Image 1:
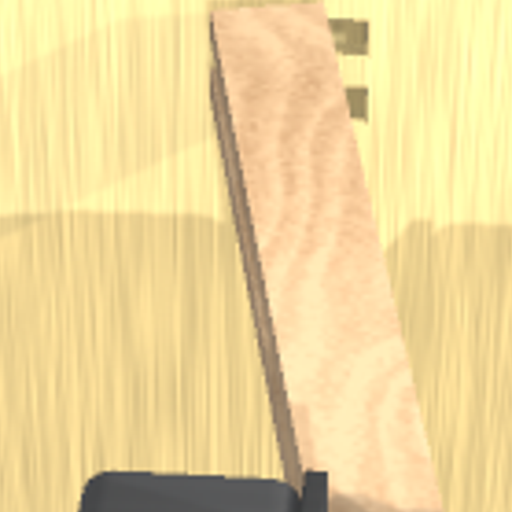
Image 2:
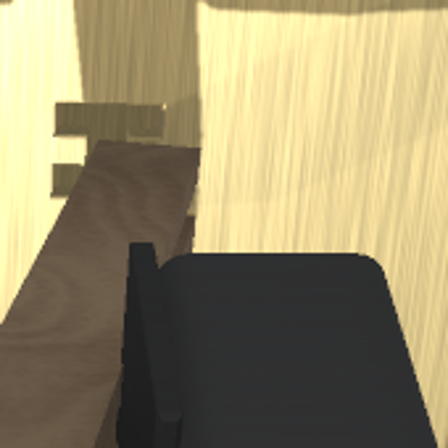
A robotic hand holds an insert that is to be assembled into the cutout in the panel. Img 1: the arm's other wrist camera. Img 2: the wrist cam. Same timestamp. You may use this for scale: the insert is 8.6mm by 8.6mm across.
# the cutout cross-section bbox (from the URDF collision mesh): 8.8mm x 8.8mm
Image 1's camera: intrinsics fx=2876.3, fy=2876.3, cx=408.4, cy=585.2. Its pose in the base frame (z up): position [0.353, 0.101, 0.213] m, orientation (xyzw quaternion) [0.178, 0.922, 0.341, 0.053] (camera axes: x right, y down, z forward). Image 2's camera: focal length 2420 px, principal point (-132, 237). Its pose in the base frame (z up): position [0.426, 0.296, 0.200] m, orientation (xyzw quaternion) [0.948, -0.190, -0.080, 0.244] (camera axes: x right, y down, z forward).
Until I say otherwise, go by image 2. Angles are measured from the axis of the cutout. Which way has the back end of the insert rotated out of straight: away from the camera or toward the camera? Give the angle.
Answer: Toward the camera, 14°

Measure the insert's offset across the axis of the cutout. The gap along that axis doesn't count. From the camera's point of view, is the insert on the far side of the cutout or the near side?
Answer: The far side

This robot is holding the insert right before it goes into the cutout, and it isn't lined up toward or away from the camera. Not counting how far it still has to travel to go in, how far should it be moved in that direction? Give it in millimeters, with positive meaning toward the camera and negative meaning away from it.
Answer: +3.2 mm

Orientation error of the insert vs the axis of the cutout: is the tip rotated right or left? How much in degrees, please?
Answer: right, 8°

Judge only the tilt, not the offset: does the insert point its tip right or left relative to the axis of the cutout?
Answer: right
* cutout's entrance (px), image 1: (309, 71)
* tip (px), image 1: (266, 49)
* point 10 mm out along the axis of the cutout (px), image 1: (309, 139)
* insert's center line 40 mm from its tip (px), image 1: (351, 450)
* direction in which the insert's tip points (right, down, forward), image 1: [-0.18, -0.79, 0.59]
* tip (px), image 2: (146, 192)
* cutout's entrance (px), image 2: (107, 152)
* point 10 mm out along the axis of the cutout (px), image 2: (110, 209)
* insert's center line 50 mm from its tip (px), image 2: (61, 395)
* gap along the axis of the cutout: 1.8 mm
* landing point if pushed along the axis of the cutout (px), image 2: (145, 183)
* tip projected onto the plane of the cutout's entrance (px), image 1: (266, 37)
